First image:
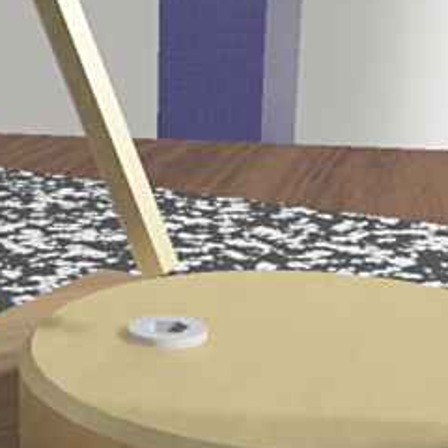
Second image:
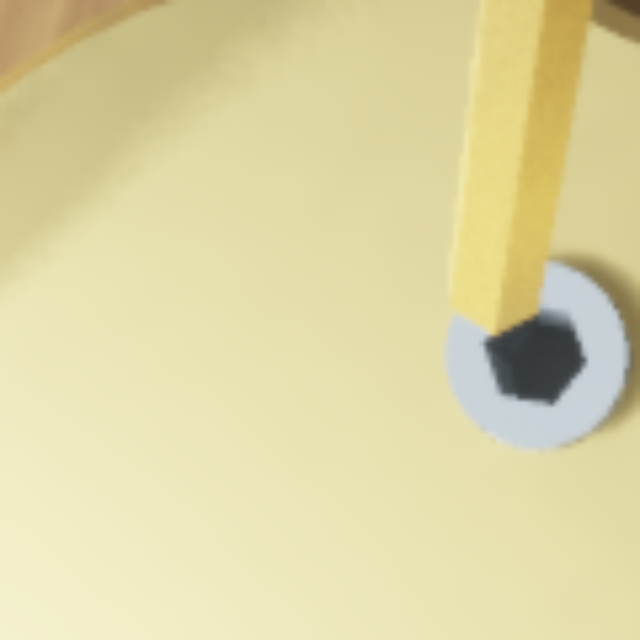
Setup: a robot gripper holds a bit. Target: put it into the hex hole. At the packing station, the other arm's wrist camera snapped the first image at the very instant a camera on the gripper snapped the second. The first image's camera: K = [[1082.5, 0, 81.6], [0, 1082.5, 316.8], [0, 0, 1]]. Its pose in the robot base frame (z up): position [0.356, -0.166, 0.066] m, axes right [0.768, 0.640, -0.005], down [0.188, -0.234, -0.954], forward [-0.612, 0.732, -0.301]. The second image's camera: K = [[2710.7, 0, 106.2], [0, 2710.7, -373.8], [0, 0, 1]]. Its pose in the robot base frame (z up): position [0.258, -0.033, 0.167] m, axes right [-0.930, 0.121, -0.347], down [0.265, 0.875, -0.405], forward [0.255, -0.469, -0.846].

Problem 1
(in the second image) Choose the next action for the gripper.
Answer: Swing the bit's back end 17.0 deg left and 13.2 deg down in the image, pivoting on its tip. Turn it 17.8 deg counterclockwise, as seen from its back end. Shift the bit 1.8 mm down in the image. Then guide it straight in.
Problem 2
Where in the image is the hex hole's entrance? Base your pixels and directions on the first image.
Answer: [167, 326]
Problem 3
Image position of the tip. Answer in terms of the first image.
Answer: [160, 271]
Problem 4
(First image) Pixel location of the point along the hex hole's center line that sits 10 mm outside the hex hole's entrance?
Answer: [168, 247]
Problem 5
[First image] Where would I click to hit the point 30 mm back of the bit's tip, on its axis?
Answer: [66, 29]
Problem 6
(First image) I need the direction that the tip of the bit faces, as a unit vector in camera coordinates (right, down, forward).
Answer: [0.37, 0.90, 0.22]
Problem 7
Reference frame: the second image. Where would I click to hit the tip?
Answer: [493, 290]
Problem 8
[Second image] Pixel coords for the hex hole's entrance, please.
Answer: [534, 353]
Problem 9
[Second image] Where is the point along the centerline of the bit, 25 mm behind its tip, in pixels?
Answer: [530, 36]
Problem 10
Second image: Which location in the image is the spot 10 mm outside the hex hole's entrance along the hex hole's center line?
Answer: [491, 316]
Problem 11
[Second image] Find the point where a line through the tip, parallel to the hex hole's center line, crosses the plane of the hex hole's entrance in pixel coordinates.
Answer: [525, 318]
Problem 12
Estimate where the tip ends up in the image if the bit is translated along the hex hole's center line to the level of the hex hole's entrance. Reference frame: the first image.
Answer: [159, 330]
